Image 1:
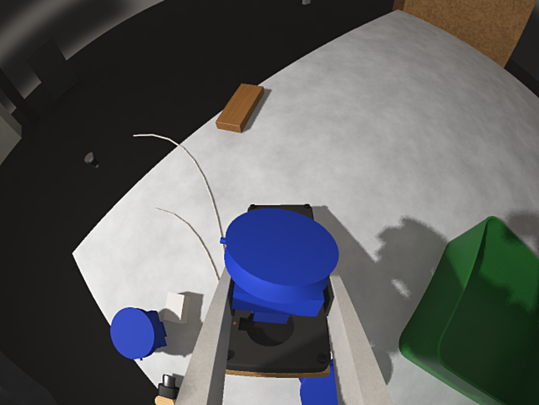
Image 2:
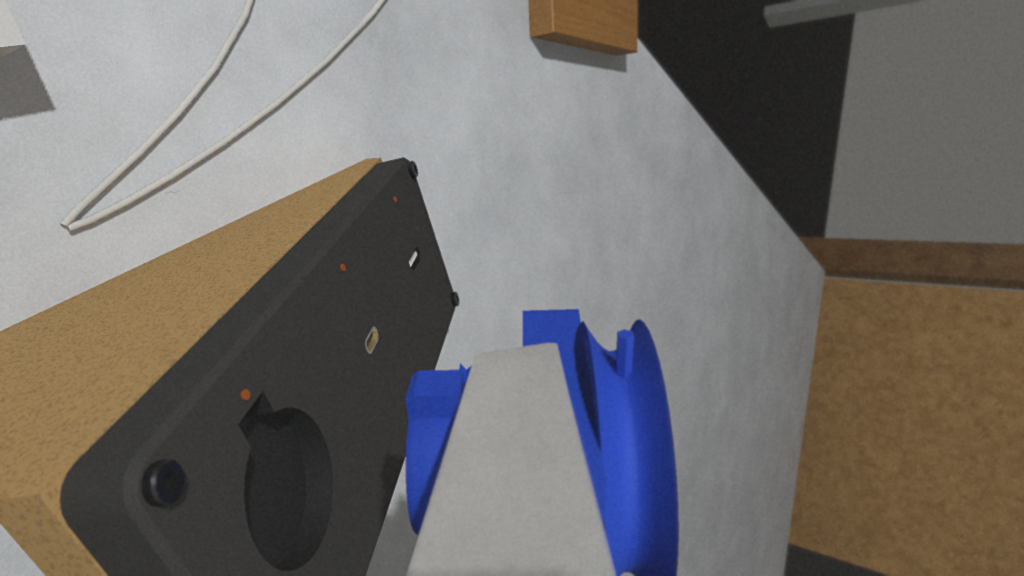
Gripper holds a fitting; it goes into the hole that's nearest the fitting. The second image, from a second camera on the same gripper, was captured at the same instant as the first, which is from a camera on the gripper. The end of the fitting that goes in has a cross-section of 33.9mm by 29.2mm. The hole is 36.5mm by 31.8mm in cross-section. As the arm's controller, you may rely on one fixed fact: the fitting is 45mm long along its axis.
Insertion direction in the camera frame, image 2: [-0.97, 0.18, 0.18]
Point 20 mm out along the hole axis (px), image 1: (268, 309)
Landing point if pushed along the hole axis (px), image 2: (299, 475)

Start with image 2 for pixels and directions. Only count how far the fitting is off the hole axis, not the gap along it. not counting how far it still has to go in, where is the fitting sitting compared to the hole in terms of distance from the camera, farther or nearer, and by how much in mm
farther, 2.2 mm

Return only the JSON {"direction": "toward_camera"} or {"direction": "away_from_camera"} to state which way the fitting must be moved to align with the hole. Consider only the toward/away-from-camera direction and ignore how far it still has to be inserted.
{"direction": "toward_camera"}
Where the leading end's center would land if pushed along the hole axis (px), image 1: (270, 321)
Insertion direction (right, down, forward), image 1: [0.04, 0.84, 0.54]
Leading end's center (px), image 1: (268, 299)
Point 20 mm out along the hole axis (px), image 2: (384, 473)

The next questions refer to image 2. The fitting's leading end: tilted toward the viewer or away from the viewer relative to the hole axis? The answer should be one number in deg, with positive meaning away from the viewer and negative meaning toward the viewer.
-10

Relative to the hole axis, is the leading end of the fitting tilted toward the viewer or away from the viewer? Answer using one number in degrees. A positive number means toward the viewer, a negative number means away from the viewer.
10
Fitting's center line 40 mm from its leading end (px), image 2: (620, 455)
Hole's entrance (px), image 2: (294, 485)
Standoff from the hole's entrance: 2.68 cm

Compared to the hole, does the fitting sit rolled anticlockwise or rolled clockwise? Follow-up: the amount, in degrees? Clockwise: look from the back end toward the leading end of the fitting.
Anticlockwise, 2°

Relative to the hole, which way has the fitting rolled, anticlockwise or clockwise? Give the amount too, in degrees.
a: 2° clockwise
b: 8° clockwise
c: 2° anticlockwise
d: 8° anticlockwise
c

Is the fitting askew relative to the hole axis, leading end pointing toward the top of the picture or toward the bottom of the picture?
Up
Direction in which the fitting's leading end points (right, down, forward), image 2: [-1.00, 0.03, 0.04]

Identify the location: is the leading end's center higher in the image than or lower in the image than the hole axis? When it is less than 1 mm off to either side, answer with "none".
Higher

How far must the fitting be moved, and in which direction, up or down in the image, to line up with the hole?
1.8 mm down
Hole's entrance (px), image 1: (270, 325)
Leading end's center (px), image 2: (420, 459)
